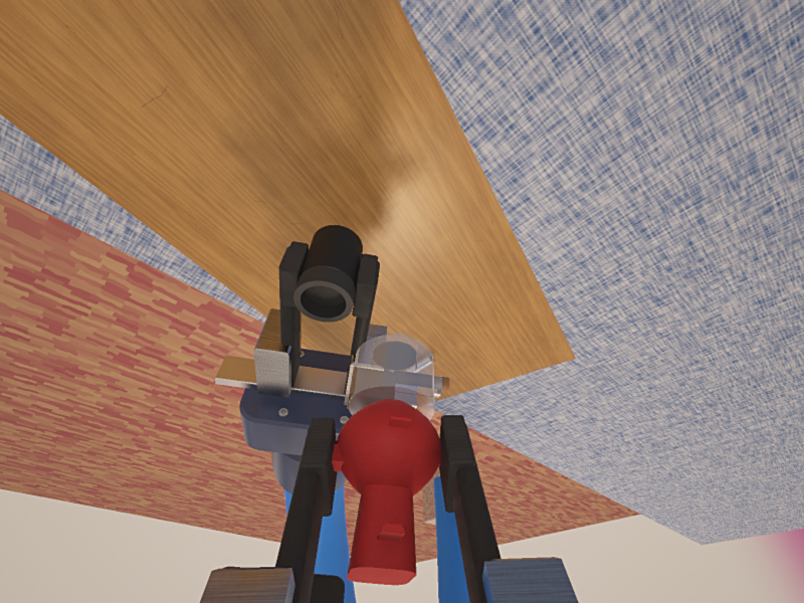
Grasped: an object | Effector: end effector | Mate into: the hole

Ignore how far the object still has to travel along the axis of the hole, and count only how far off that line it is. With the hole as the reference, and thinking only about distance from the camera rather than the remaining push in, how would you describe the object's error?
Further from the camera than the target

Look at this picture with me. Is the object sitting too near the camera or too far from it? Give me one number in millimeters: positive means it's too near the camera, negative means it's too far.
-7.1 mm

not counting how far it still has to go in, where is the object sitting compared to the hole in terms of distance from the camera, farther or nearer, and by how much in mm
farther, 7.1 mm

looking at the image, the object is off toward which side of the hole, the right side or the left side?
the right side

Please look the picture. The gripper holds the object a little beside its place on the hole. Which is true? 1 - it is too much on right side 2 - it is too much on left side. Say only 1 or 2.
1

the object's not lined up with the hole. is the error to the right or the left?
to the right
